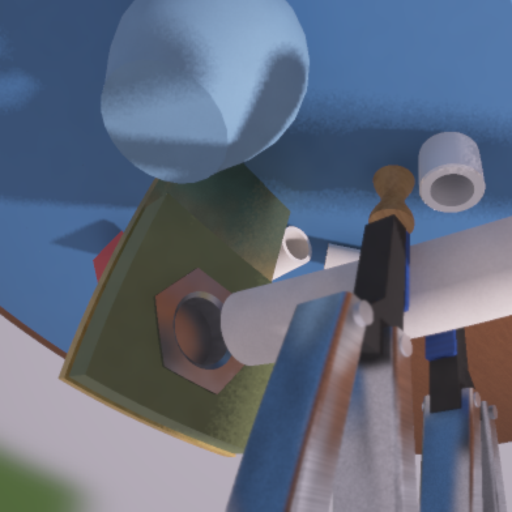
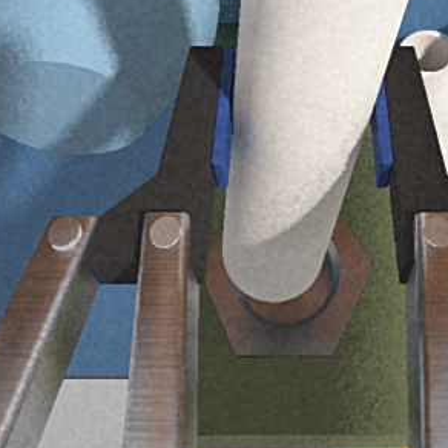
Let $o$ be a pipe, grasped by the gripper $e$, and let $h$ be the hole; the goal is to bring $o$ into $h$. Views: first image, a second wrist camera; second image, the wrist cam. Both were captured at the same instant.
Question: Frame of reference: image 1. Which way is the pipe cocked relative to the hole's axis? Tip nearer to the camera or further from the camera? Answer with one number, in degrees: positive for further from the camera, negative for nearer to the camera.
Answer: -7
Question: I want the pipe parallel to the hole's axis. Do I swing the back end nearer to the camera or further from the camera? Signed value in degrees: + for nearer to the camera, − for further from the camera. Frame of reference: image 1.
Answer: +7
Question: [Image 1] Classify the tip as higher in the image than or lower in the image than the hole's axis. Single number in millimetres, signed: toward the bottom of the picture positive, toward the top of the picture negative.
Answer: +2.9
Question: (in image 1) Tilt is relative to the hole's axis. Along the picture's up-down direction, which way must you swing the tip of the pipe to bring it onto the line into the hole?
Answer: Downward
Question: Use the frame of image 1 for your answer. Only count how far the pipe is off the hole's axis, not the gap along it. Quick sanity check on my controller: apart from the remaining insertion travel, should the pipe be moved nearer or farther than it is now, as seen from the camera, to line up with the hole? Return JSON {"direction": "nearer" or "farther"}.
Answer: {"direction": "farther"}
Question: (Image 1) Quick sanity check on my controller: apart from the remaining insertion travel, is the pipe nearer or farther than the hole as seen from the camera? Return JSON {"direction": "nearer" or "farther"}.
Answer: {"direction": "nearer"}
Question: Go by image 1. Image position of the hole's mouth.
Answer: [205, 330]
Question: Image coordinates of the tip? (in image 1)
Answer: [246, 328]
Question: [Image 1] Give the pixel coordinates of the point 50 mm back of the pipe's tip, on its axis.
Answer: [376, 300]
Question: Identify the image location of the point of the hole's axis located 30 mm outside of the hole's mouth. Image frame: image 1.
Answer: [255, 317]
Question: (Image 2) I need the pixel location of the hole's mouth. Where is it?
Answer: [286, 268]
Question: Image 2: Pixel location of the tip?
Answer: [273, 247]
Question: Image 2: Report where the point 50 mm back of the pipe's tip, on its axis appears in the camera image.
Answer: [294, 138]
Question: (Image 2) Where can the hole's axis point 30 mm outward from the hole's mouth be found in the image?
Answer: [284, 225]
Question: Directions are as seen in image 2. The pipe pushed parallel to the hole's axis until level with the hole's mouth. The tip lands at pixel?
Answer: [276, 289]
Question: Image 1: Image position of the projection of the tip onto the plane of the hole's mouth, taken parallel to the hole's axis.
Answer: [197, 339]
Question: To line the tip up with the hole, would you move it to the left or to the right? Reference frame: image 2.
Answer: Right
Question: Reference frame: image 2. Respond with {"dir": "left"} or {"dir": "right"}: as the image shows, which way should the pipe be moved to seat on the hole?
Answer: {"dir": "right"}
